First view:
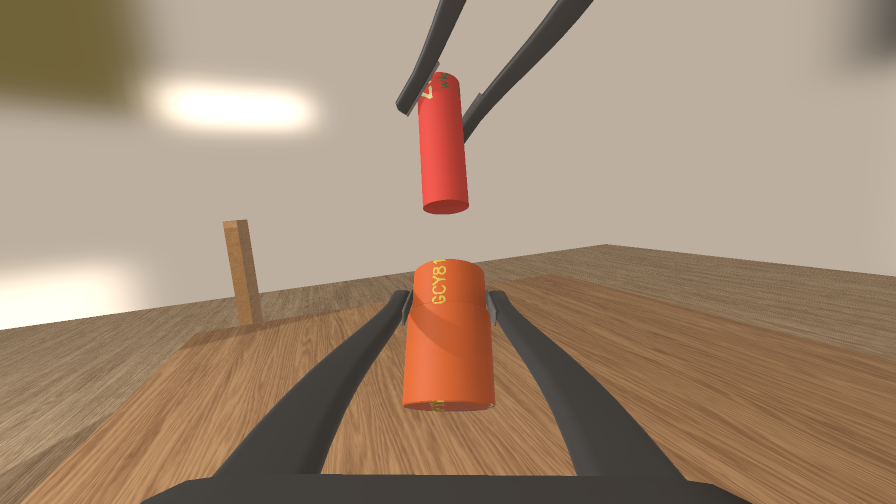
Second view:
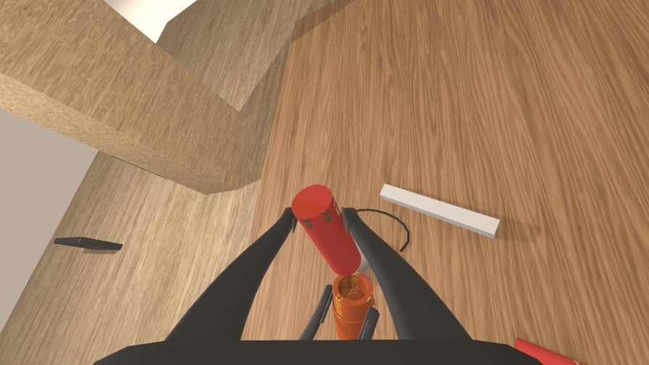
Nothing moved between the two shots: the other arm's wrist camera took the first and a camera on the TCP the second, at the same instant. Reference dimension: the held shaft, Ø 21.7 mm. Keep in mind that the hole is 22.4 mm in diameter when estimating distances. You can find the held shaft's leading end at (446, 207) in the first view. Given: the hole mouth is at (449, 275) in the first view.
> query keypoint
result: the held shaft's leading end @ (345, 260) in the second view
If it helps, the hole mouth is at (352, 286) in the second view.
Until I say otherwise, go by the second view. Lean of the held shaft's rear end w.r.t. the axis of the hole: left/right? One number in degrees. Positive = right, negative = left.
-13

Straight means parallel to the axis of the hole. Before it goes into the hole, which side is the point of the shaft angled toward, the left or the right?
It's angled toward the right.

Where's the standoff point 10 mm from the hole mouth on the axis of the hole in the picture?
(352, 278)

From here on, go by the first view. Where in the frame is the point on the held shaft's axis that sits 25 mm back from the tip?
(442, 158)

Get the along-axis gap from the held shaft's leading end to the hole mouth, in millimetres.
33.0

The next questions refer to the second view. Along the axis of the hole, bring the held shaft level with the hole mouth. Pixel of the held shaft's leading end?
(347, 290)

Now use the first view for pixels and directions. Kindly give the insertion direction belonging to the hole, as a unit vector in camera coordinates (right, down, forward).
[-0.01, 0.87, -0.50]

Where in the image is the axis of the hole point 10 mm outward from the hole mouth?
(449, 255)

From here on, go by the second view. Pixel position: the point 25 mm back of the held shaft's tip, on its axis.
(334, 240)

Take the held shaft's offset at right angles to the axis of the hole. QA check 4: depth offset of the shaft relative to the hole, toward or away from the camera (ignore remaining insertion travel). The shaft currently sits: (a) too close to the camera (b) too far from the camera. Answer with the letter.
a

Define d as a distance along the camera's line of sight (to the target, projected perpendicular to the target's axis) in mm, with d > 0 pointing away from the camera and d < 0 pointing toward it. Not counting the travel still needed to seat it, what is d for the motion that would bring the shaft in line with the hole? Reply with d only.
3.1

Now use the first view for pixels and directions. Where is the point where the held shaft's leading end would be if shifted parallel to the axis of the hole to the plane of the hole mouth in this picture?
(445, 270)

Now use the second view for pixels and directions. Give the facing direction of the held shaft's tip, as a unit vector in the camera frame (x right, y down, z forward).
[0.32, 0.67, 0.67]

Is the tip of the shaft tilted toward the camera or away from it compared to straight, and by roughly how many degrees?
Away from the camera, 14°

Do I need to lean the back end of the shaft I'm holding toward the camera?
No.

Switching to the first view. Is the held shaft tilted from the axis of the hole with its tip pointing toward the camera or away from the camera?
Away
